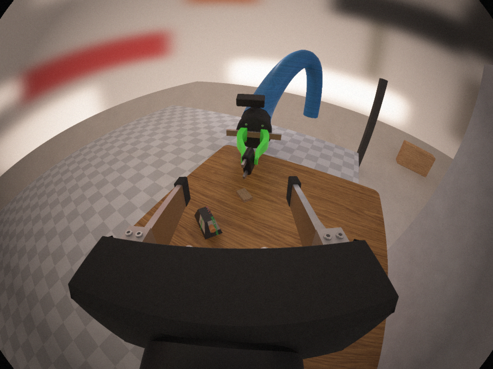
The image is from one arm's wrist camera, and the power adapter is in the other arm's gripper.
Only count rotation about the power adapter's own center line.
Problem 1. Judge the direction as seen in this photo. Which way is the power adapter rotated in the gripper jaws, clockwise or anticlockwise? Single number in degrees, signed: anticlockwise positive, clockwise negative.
7
